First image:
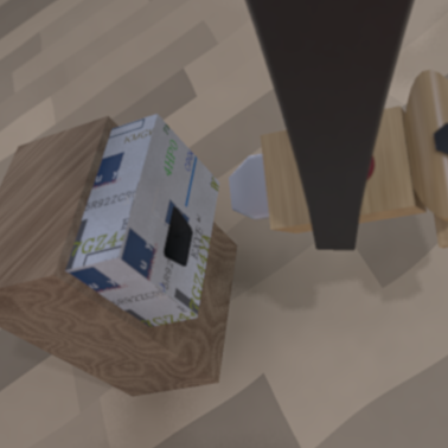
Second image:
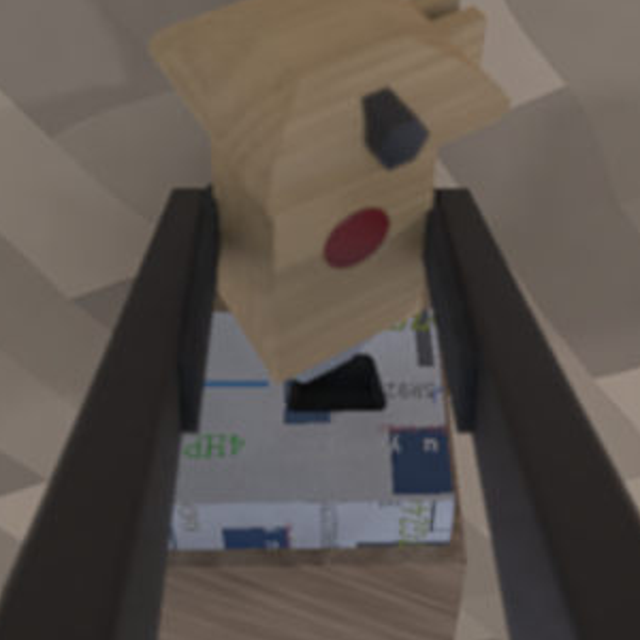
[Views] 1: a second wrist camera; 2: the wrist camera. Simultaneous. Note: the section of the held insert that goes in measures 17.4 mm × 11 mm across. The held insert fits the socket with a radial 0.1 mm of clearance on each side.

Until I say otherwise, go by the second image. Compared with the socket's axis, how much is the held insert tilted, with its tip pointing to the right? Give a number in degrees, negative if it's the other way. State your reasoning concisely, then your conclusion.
Tip at (318, 356)
50 mm back along its center line: (322, 122)
If it were straight, that would be at (312, 143)
The difference has a component of 10.6 px to the right
At about 7.7 px/mm, that's 10.6 / 7.7 = 1.4 mm
Its tail end leans asin(1.4 / 50) = 2° that way, so its tip points to the left
Answer: -2

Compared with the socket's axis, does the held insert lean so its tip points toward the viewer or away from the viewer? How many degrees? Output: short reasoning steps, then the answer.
Tip at (318, 356)
50 mm back along its center line: (322, 122)
If it were straight, that would be at (312, 143)
The difference has a component of 21.2 px away from the viewer
At about 5.81 px/mm, that's 21.2 / 5.81 = 3.6 mm
Its tail end leans asin(3.6 / 50) = 4° that way, so its tip points toward the viewer
Answer: 4 deg toward

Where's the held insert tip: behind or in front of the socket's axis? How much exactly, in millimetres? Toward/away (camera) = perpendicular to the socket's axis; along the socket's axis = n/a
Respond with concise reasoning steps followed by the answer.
The second image: tip at (318, 356), socket at (336, 382)
The first image: tip at (235, 194), socket at (179, 239)
Let g be the gap along the axis, d the offset away from the second image's camera, and s the offset to the right in the second image
s ≈ -2.9 mm
In the second image it looks 3.8 mm out along the axis: 0.5 g + 0.87 d + 0.01 s = 3.8
In the first image it looks 17.1 mm out along the axis: 0.84 g + 0.42 d - 0.36 s = 17.1
Solving: g = 23.7 mm, d = -9.2 mm
Answer: 9.2 mm in front

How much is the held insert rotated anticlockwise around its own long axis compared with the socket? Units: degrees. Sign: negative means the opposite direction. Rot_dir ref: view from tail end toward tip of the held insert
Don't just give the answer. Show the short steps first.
Across its tip, its midline runs from (293, 368) to (342, 343)
Matched to the socket, that would run from (289, 356) to (347, 356)
So it's rolled about 30° anticlockwise
Answer: 30

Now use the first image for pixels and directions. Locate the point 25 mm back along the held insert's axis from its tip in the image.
(321, 178)

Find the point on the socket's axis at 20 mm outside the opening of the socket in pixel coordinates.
(238, 224)

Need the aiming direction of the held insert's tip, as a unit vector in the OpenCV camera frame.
[-0.95, 0.17, 0.27]

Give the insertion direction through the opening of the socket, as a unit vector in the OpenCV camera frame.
[-0.92, 0.23, 0.31]

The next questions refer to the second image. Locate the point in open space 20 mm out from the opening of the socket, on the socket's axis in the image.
(335, 318)

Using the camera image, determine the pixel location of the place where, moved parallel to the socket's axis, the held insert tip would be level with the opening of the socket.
(320, 432)

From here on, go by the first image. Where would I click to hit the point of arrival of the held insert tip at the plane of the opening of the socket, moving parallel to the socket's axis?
(162, 213)

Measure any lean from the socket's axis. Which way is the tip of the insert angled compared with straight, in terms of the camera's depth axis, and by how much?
Toward the camera, 2°

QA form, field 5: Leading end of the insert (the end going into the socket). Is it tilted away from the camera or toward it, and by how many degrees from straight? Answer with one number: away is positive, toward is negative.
-2°

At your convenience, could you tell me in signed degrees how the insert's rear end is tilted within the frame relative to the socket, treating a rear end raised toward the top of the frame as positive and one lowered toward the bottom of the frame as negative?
-4°

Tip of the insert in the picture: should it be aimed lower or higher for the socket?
lower
